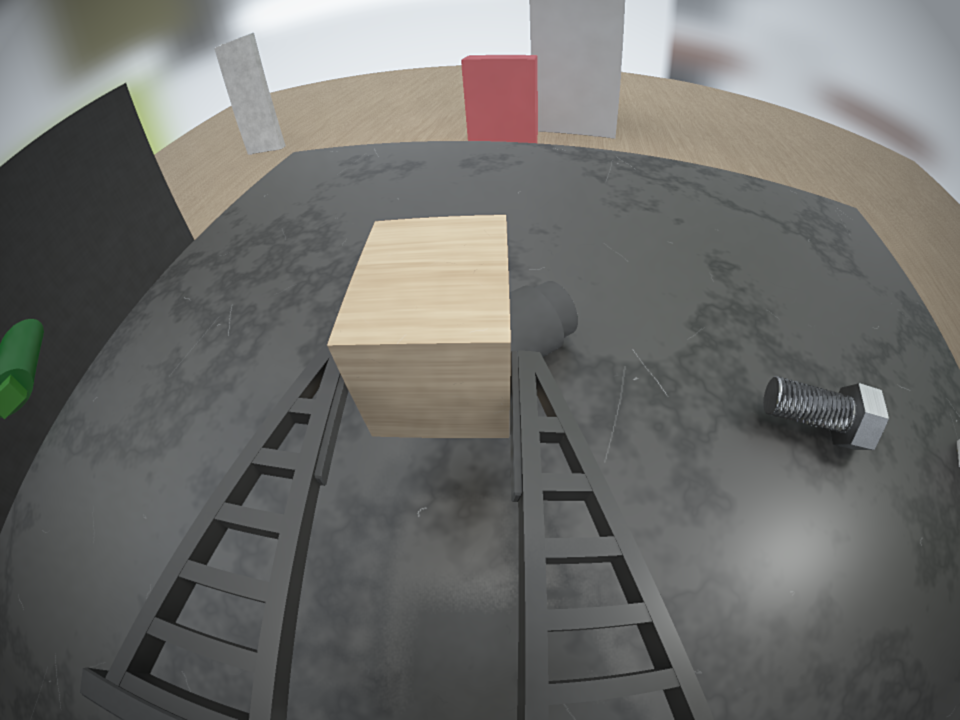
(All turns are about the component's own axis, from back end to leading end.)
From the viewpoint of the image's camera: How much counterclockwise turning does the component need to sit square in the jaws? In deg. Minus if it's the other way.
-7
